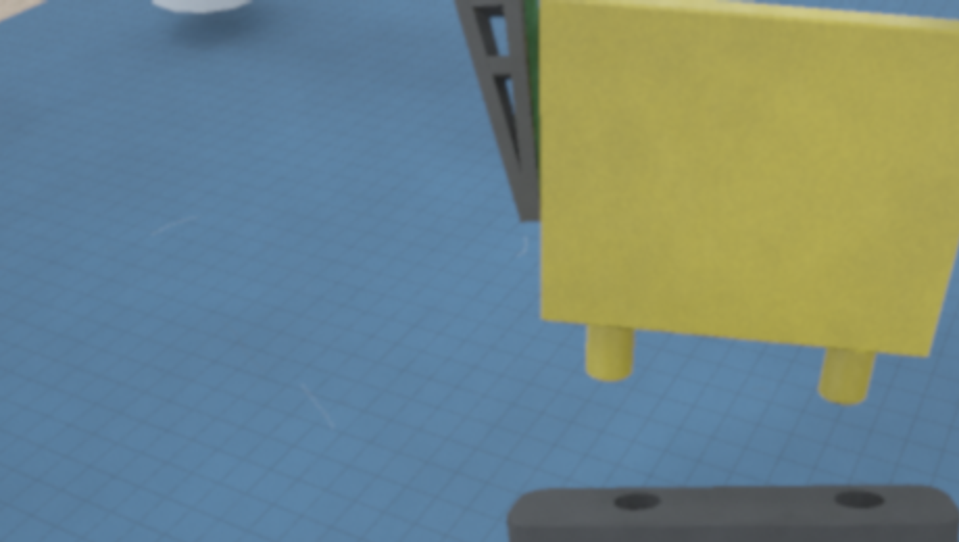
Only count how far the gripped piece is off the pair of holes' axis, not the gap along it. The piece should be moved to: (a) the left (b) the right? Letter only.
b
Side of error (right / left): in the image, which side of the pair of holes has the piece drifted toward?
Left
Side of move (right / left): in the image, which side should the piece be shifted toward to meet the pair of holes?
Right
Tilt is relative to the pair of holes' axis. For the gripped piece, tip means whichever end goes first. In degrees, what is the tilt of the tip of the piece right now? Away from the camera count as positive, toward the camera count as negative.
+13°
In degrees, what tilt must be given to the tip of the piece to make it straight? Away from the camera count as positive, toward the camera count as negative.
-13°
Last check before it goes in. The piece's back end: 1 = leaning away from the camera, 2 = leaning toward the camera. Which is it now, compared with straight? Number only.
2
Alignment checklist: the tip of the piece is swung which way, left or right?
left
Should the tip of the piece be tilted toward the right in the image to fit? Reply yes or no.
yes
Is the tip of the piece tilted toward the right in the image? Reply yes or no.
no
